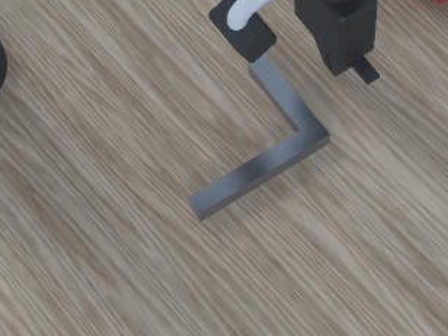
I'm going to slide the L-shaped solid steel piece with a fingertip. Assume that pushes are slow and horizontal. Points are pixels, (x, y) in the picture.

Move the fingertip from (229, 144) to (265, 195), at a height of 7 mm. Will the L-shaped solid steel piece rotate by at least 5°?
Yes.
